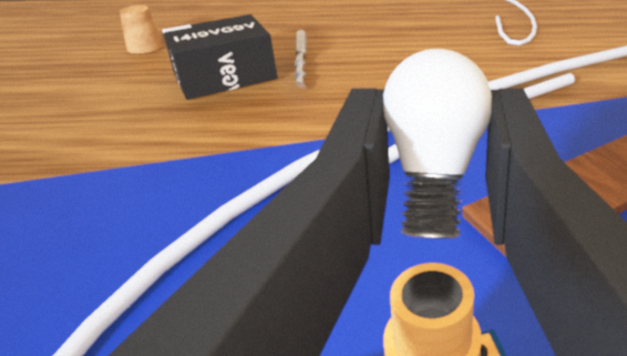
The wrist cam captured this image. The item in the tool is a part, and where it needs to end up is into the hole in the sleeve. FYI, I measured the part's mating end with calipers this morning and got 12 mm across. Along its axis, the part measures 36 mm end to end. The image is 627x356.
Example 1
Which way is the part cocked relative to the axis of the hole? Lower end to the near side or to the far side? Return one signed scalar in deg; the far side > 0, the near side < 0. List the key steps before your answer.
If it were straight, the part would be seen about 48° from end-on
It's seen about 82° from end-on
Its upper end leans 82 - 48 = 34° to the far side, so its lower end points to the near side
=> -34

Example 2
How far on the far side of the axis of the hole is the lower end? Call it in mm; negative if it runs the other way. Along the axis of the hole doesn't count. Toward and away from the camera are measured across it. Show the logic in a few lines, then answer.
Lower end at (430, 234), hole at (432, 293)
Gap along the axis ≈ 13.1 mm
Pushed straight in, it lands at (430, 282)
Its miss has a component of 11.0 px to the far side
Scale that way ≈ 3.78 px/mm
Offset = 11.0 / 3.78 = 2.9 mm
=> 2.9

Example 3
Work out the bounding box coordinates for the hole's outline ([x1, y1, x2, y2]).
[401, 270, 463, 318]

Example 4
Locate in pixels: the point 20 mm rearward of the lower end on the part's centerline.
(436, 131)

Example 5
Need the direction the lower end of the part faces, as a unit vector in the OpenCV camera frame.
[-0.06, 1.00, -0.07]

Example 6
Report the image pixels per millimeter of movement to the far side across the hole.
3.9

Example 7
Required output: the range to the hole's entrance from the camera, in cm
11.4 cm

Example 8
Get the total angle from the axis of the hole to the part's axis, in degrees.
35
